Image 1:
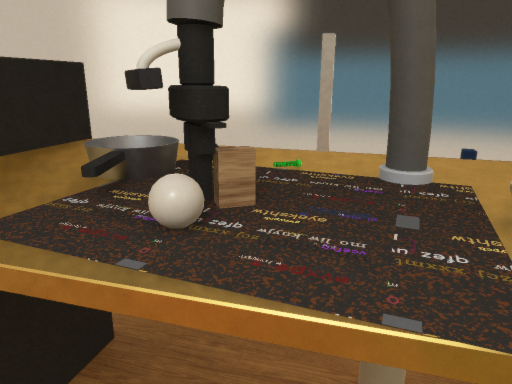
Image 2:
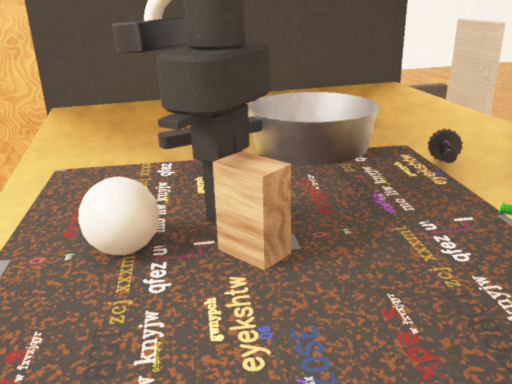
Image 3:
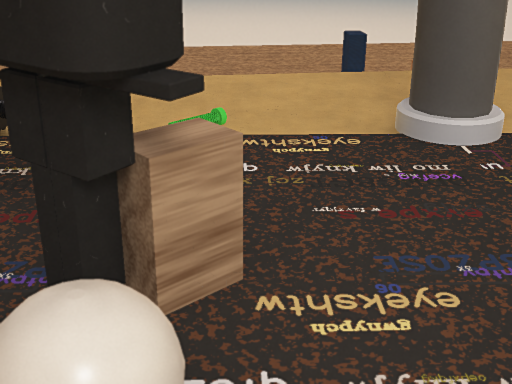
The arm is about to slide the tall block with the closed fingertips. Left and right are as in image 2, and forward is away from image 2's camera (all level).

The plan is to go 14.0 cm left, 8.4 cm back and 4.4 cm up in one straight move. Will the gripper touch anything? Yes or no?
Yes
